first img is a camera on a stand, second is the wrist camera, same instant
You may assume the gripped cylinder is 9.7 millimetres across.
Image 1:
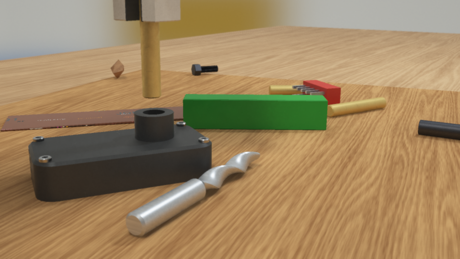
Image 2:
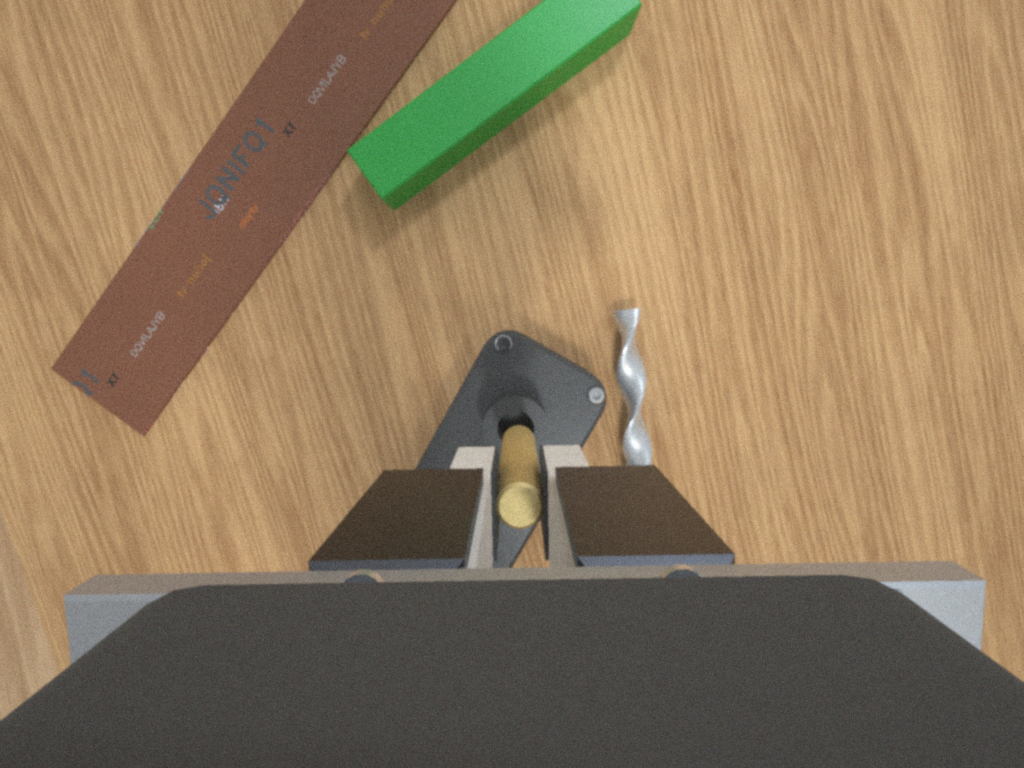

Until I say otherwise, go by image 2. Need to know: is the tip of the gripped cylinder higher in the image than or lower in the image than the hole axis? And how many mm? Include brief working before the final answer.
Tip at (518, 440), hole at (515, 428)
Gap along the axis ≈ 8.7 mm
Pushed straight in, it lands at (518, 435)
Its miss has a component of 6.1 px down in the image
Scale that way ≈ 3.12 px/mm
Offset = 6.1 / 3.12 = 2.0 mm
Answer: 2.0 mm lower
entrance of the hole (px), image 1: (153, 112)
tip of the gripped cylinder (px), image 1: (151, 96)
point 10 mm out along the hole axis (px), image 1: (153, 93)
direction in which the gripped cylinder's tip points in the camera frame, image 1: [-0.01, 0.97, 0.26]
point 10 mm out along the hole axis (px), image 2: (515, 435)
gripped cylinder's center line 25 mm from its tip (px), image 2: (519, 461)
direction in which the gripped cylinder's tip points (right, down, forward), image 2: [0.01, -0.11, 0.99]
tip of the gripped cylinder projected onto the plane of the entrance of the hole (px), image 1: (152, 113)
